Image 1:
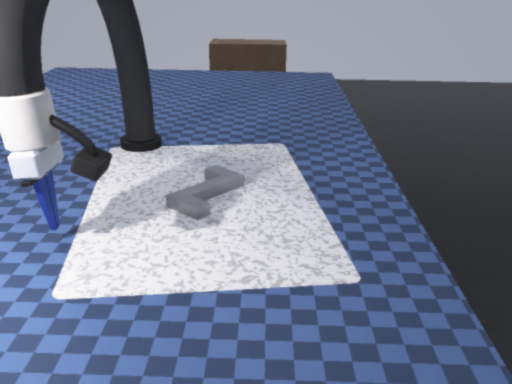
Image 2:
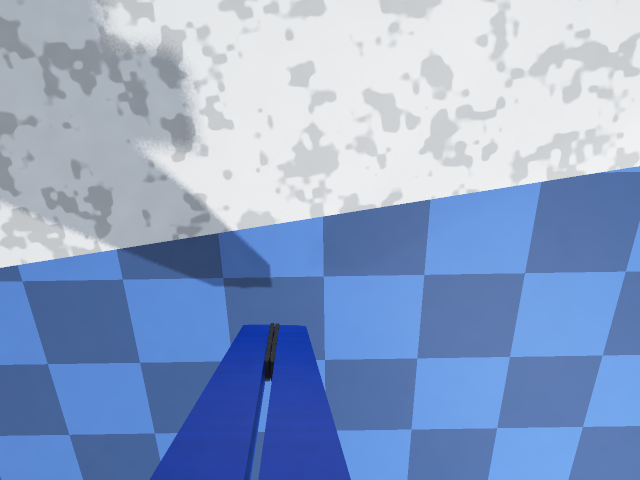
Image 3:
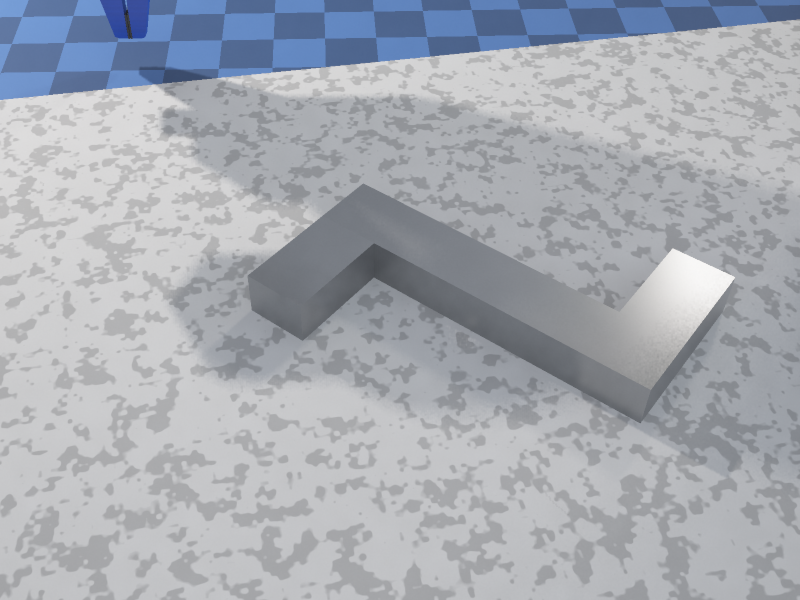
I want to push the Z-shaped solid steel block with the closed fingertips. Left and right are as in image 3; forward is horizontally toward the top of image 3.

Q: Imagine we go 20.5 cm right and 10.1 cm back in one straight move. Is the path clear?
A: Yes
